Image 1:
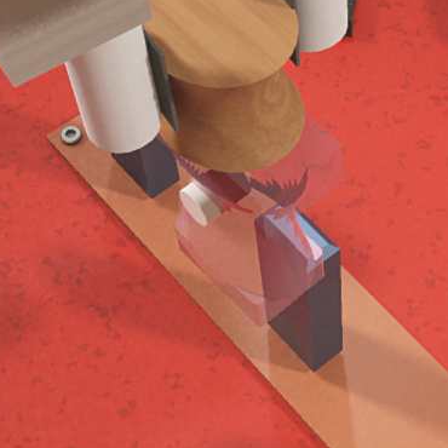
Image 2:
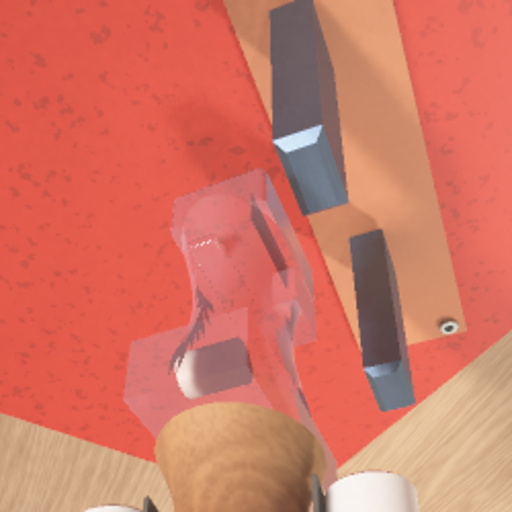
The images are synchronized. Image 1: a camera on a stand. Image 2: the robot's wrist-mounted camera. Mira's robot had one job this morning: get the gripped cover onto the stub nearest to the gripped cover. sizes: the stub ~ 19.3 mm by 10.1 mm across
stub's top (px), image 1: (296, 229)
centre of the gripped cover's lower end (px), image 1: (251, 260)
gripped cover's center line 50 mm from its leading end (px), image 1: (230, 126)
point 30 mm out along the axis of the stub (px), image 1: (290, 156)
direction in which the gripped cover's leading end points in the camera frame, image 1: [0.01, 0.57, 0.82]
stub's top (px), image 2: (312, 179)
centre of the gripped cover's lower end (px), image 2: (246, 237)
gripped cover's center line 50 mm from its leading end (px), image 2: (242, 434)
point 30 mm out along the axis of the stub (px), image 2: (320, 283)
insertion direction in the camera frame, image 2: [0.01, -0.80, 0.60]
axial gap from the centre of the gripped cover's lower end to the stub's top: 7.5 mm
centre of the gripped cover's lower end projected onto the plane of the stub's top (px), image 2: (246, 214)
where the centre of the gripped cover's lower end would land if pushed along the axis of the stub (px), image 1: (253, 277)

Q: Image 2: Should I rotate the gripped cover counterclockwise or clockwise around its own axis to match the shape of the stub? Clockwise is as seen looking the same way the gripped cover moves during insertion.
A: clockwise

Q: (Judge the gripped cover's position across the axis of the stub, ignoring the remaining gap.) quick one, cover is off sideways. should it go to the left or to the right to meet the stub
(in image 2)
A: to the right

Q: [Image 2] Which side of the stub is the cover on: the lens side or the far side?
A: the far side

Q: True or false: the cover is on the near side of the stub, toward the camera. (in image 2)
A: False

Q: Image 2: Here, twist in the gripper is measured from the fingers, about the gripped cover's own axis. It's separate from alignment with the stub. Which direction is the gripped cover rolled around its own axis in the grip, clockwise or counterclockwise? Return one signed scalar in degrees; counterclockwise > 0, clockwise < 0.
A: +9
